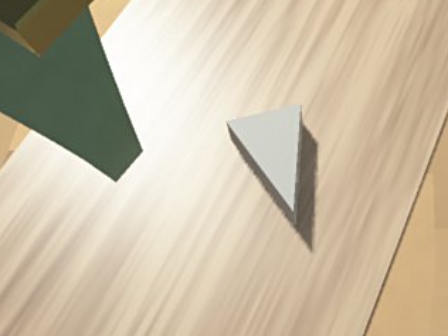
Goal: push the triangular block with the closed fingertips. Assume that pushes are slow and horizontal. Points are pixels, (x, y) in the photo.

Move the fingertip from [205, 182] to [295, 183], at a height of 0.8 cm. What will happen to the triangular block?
It slides, and turns counterclockwise by about 35° (seen from above).
